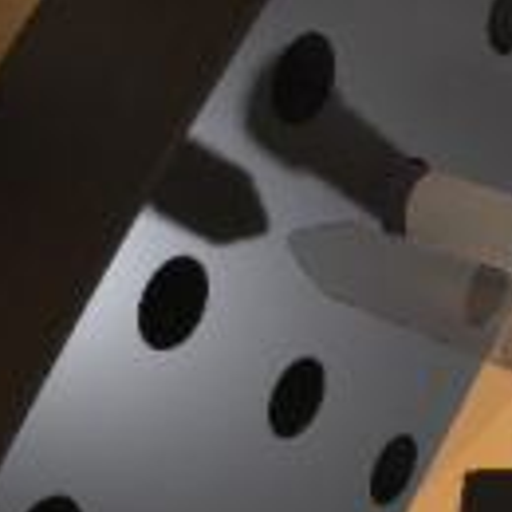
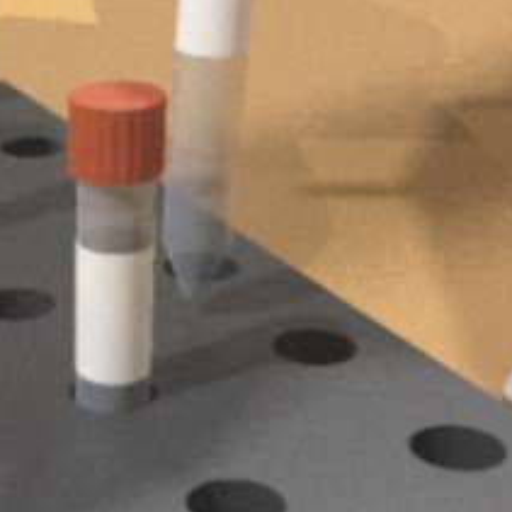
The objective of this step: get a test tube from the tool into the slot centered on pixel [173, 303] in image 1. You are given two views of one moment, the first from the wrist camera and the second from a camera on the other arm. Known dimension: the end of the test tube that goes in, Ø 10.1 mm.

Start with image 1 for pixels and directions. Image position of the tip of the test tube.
[292, 239]
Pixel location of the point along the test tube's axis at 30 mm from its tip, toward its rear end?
[474, 309]
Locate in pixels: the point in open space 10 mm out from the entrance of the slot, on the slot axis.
[232, 329]
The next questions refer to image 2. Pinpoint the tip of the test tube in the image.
[192, 296]
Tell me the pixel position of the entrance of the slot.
[201, 267]
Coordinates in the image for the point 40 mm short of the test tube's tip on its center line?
[213, 33]
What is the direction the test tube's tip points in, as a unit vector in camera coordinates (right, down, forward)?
[-0.01, 0.91, 0.42]
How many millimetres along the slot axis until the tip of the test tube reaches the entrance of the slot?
3.1 mm
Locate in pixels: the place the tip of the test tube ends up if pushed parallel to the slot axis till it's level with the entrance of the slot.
[191, 315]
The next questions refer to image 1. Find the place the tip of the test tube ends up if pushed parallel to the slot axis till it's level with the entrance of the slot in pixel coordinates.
[274, 232]
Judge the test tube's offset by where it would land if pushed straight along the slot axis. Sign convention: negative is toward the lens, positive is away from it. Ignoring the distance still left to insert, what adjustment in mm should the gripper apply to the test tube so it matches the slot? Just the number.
-13.4
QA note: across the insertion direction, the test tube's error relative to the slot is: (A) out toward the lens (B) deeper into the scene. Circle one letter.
B
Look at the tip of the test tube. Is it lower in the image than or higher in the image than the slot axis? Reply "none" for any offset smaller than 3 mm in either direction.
higher
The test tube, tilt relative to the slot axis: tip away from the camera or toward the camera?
away
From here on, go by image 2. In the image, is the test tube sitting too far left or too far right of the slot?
Left
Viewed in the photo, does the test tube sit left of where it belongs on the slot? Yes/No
Yes
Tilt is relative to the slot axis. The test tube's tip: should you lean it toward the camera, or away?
away
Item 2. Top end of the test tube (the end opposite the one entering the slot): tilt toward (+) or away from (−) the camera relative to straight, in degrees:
-3°
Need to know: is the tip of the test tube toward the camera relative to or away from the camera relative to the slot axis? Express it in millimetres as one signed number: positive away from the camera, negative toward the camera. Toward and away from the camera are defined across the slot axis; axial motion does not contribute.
-18.6
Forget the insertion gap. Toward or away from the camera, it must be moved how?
Away from the camera
